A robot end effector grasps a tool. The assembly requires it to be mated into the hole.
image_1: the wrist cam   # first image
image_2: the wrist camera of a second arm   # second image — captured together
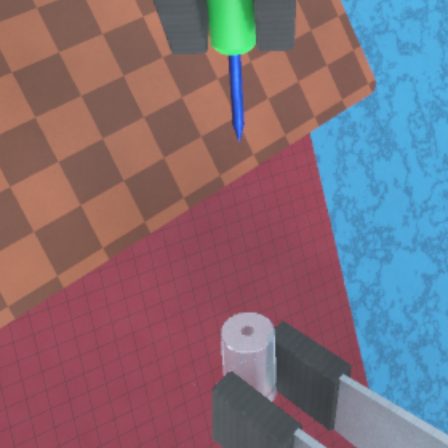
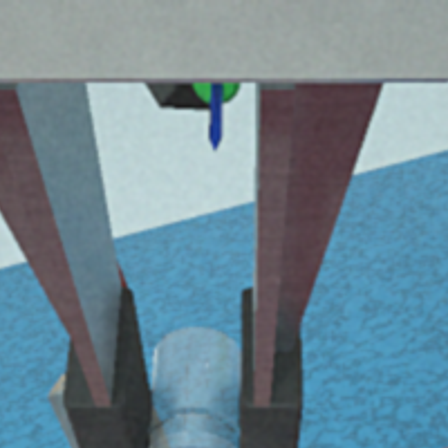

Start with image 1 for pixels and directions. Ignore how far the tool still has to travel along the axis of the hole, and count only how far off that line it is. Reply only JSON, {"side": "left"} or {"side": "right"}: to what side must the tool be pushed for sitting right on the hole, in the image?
{"side": "left"}

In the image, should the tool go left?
Yes

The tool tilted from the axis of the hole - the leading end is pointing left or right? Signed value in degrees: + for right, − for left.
0

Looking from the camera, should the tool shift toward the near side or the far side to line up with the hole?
Near side
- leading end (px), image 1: (239, 140)
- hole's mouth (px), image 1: (247, 330)
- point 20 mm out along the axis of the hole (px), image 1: (244, 279)
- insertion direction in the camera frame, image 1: [0.05, 0.94, 0.35]
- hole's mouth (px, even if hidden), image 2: (198, 357)
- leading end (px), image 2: (214, 150)
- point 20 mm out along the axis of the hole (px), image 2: (201, 286)
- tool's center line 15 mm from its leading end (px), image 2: (216, 113)
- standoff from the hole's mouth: 66.7 mm
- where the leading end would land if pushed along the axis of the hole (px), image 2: (207, 359)
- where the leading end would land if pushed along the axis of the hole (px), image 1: (249, 326)
